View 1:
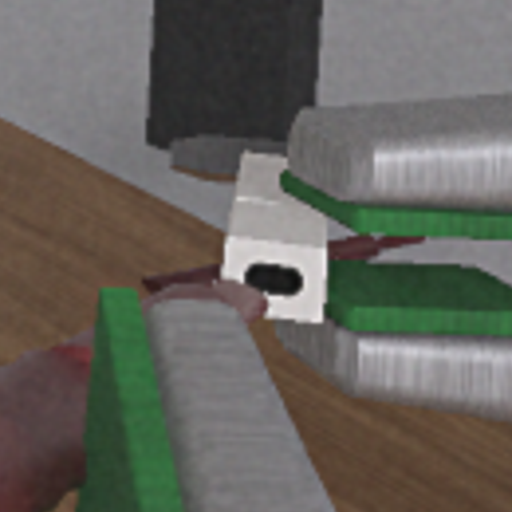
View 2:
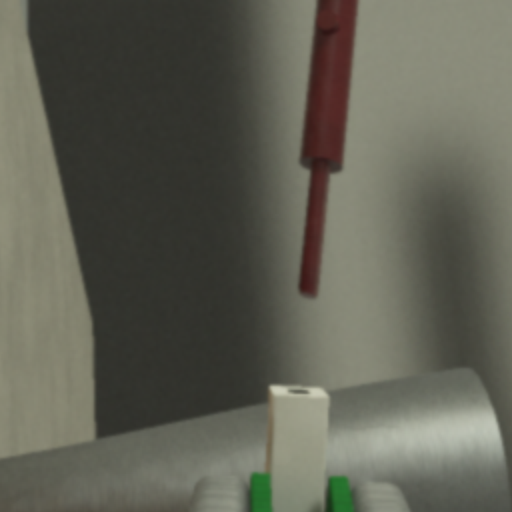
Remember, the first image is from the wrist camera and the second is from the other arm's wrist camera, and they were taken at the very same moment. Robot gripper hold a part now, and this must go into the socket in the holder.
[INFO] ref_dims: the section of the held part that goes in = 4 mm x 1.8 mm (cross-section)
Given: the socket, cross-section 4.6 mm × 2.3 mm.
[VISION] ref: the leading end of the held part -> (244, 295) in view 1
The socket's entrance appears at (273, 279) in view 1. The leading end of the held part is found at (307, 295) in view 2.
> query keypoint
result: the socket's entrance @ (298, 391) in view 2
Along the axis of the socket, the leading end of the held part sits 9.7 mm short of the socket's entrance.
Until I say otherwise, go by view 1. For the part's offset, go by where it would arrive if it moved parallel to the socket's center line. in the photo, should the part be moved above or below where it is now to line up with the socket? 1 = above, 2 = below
2
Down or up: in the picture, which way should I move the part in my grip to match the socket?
down
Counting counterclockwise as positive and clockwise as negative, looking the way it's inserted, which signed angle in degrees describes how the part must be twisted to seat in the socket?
17°
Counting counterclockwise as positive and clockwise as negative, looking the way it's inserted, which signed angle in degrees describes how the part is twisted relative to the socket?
-17°
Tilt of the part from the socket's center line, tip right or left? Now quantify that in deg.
right, 10°
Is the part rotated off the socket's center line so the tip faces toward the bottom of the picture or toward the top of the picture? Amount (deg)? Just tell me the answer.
down, 5°
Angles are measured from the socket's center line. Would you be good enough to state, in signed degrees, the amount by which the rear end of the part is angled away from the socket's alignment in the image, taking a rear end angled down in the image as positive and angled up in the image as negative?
-5°
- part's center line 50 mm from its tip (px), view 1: (46, 419)
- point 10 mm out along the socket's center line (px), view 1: (271, 309)
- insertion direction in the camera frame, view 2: [-0.05, 0.99, -0.14]
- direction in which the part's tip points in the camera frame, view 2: [-0.11, 0.94, -0.32]
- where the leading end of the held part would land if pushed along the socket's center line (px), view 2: (303, 389)
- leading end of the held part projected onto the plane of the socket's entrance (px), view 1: (248, 267)
